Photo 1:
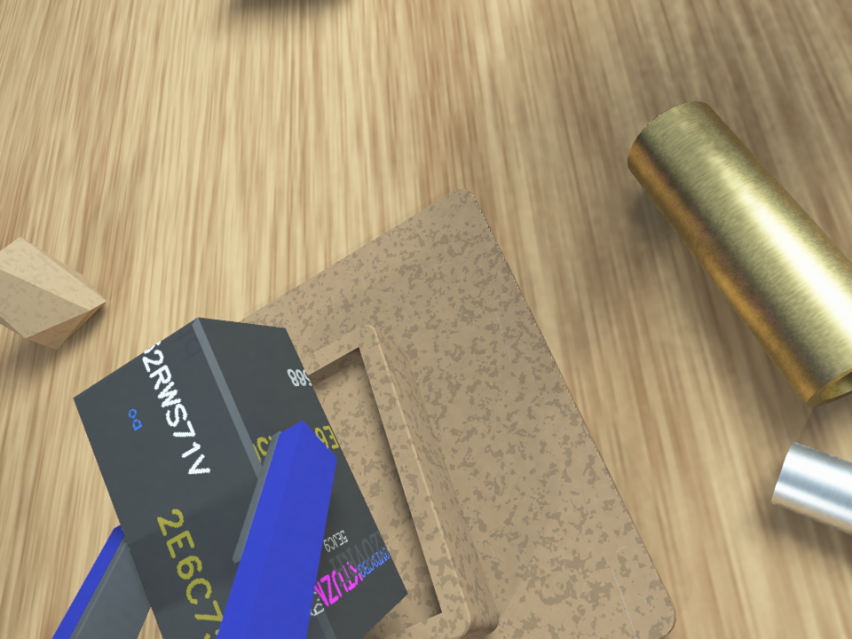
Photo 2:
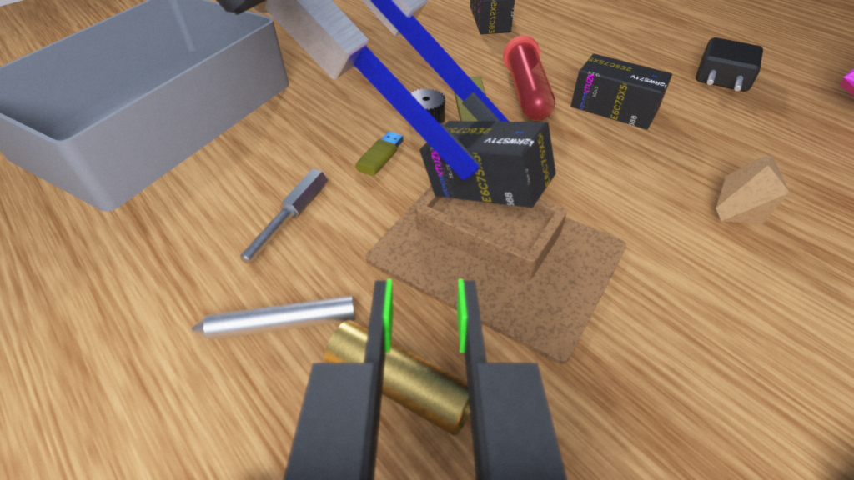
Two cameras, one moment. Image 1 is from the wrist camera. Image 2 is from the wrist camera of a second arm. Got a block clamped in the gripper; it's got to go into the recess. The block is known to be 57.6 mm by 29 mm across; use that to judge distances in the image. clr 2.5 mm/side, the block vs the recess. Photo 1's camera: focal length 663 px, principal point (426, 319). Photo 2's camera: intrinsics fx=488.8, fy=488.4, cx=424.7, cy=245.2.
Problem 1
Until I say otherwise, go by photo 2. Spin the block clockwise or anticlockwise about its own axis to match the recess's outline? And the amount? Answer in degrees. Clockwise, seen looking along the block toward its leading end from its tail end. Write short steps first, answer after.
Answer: Across its leading end, its midline runs from (450, 182) to (543, 191)
Matched to the recess, that would run from (450, 181) to (542, 192)
So it's rolled about 1° anticlockwise
Answer: Clockwise, 1°
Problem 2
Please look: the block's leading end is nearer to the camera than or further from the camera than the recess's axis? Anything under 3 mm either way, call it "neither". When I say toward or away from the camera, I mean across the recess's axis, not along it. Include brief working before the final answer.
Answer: Photo 2: leading end at (493, 186), recess at (490, 208)
Photo 1: leading end at (288, 485), recess at (332, 497)
Let g be the gap along the axis, d the offset away from photo 2's camera, and s the offset to the right in photo 2
s ≈ 0.3 mm
In photo 2 it looks 11.7 mm out along the axis: 0.72 g + 0.7 d = 11.7
In photo 1 it looks -0.3 mm across the axis (down is positive): 0.84 d - 0.54 s = -0.3
Solving: g = 16.4 mm, d = -0.2 mm
Answer: neither
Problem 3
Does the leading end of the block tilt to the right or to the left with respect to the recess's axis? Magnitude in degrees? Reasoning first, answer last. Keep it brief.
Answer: Leading end at (493, 186)
30 mm back along its center line: (481, 136)
If it were straight, that would be at (499, 139)
The difference has a component of 18.2 px to the left
At about 2.07 px/mm, that's 18.2 / 2.07 = 8.8 mm
Its tail end leans asin(8.8 / 30) = 17° that way, so its leading end points to the right
Answer: Right, 17°
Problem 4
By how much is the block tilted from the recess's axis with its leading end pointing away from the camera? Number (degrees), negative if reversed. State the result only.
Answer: -8
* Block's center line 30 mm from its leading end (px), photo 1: (194, 515)
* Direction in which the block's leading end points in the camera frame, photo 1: [0.31, 0.08, 0.95]
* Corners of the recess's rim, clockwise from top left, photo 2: (457, 172), (556, 211), (529, 251), (426, 205)
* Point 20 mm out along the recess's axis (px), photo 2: (493, 181)
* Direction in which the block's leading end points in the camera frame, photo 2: [0.28, 0.75, 0.59]
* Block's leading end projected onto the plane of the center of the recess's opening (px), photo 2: (491, 209)
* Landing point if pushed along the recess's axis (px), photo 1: (332, 495)
